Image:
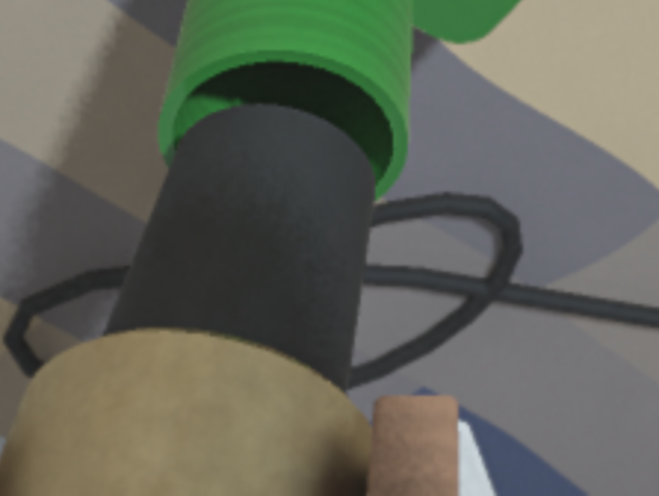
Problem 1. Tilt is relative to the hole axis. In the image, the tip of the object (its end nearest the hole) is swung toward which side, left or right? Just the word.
right
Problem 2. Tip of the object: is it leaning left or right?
Right.
